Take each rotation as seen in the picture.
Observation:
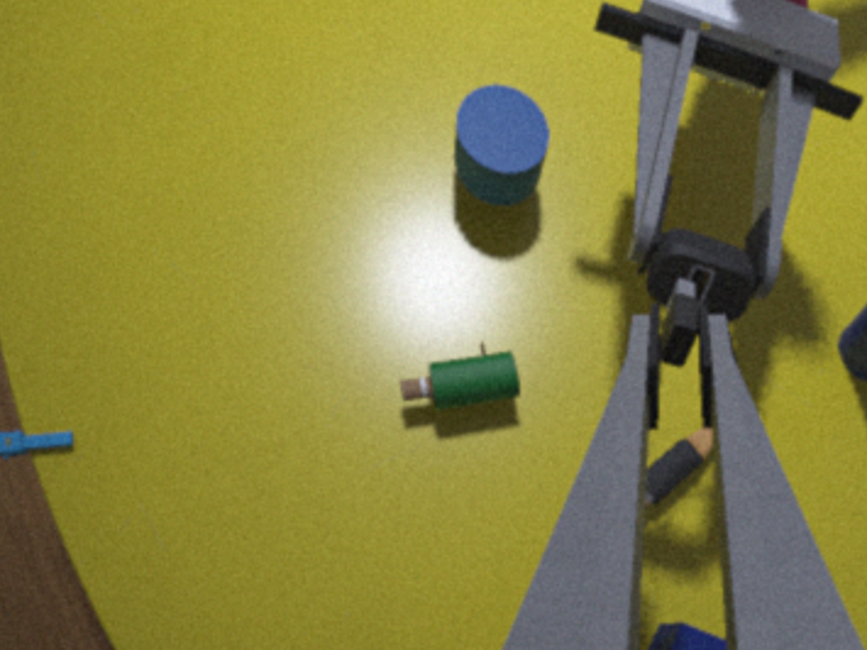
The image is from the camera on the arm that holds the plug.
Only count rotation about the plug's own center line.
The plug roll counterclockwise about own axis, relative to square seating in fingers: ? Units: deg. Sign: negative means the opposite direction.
-20
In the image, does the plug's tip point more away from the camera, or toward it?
Away
